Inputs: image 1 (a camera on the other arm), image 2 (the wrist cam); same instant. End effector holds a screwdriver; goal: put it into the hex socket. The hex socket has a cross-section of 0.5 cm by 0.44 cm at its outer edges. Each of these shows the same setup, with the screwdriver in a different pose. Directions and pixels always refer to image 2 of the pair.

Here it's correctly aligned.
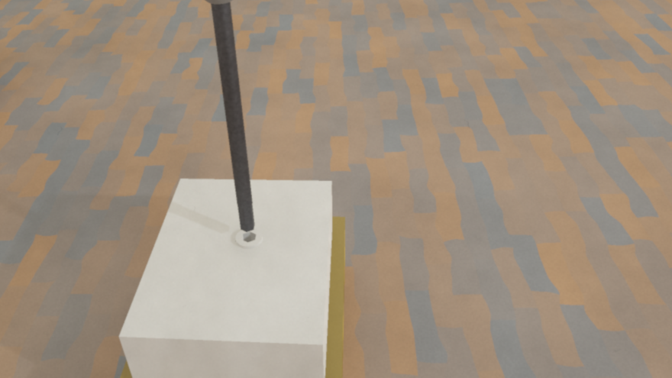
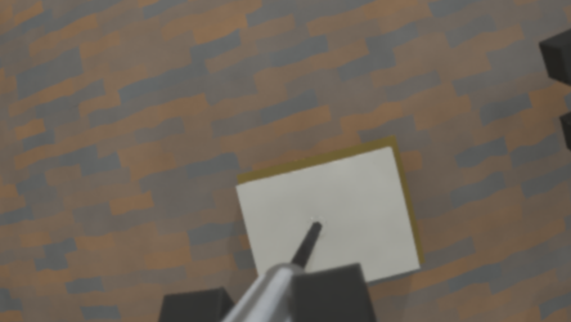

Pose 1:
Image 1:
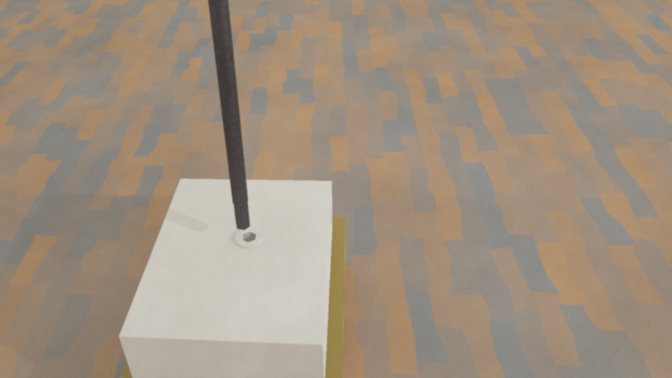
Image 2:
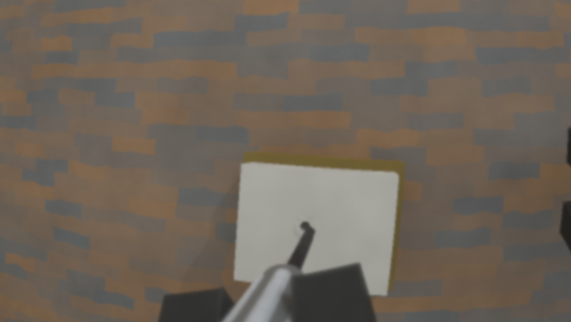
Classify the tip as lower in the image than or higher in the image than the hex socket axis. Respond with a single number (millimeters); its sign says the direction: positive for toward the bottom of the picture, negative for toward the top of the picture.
0.9
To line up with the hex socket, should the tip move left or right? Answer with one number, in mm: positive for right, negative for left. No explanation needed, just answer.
-3.0
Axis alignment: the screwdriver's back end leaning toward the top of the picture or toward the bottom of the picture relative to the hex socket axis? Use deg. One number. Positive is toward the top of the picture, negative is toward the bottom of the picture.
0.9
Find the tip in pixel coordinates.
(310, 231)

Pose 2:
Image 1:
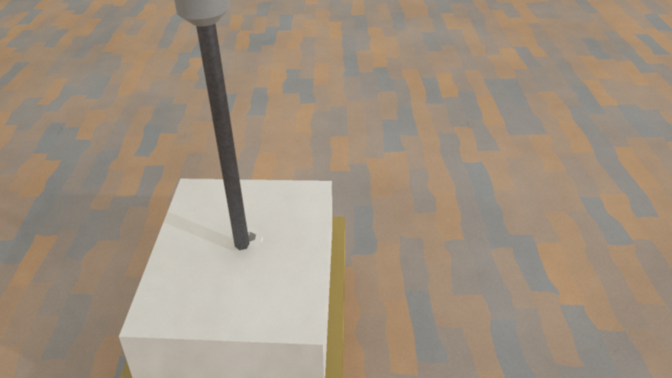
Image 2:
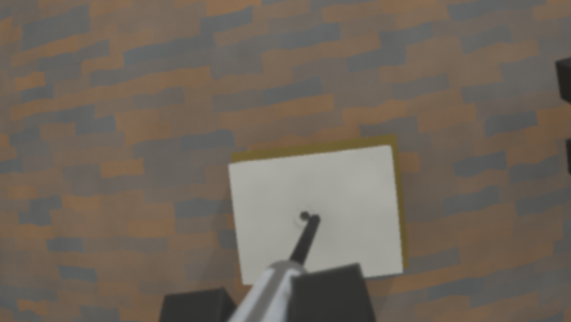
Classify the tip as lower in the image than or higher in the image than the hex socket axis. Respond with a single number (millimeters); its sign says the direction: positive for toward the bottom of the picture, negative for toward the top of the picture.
0.9
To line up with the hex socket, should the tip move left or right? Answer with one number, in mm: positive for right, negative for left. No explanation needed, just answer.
-4.5
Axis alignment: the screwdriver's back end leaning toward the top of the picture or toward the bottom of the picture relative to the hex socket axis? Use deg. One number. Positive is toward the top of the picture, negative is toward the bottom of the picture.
-1.4
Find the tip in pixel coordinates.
(315, 218)

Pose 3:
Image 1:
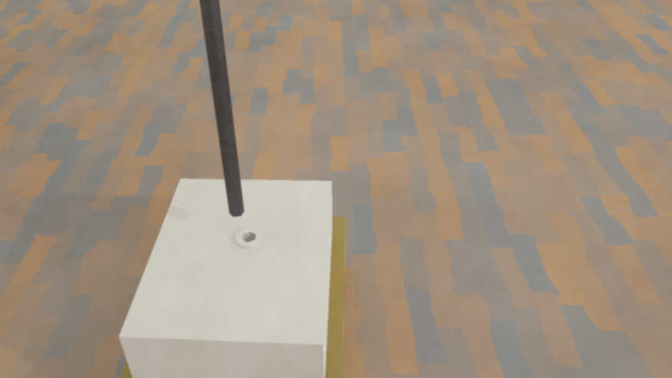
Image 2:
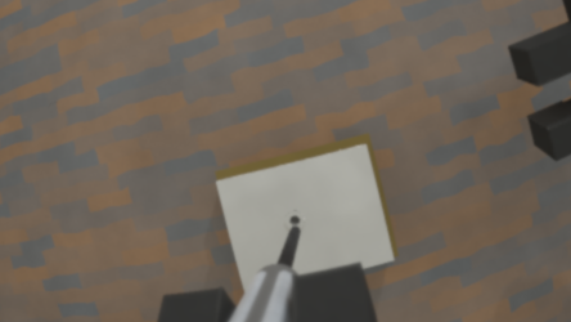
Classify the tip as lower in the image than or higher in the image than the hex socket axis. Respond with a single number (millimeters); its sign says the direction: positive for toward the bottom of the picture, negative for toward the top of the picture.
2.7
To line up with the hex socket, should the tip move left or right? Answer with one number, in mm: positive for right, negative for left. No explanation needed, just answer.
-0.8
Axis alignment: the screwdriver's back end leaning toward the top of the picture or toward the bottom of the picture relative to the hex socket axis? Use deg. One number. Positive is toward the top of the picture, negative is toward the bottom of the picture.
0.3
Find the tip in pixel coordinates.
(295, 230)

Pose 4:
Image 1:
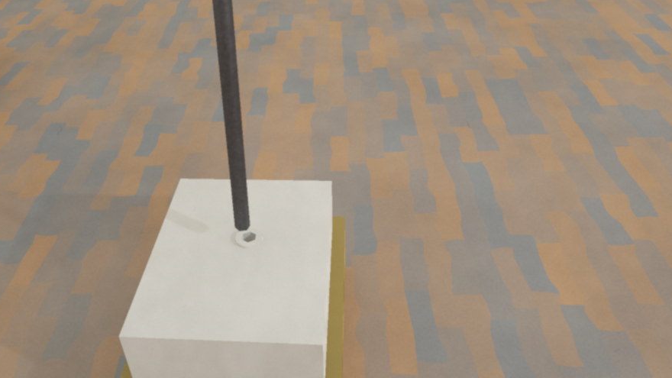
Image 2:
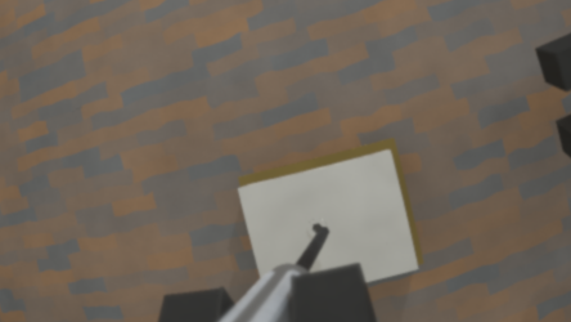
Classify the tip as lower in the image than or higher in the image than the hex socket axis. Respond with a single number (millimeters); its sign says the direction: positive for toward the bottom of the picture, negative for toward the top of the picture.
-0.1
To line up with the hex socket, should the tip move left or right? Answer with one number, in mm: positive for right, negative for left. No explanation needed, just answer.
-3.6
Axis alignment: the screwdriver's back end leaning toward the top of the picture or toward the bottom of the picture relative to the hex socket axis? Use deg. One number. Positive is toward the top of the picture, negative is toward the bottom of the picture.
0.8
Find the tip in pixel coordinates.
(324, 231)

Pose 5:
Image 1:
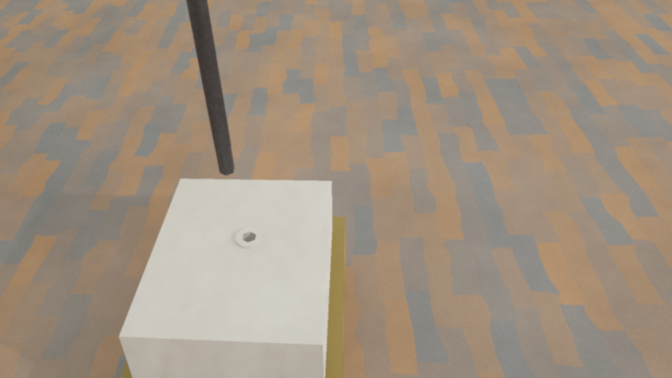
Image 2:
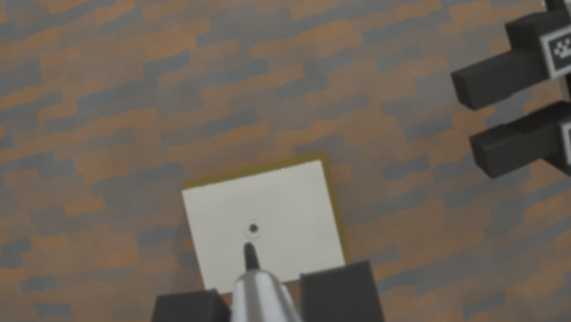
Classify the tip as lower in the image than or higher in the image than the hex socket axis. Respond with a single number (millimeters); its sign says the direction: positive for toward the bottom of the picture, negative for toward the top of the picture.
4.0
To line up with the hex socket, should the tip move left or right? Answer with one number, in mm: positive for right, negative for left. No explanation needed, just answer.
-0.8
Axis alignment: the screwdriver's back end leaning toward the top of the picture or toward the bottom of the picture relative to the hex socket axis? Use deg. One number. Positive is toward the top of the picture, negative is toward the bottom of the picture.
2.5
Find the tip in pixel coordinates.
(248, 247)
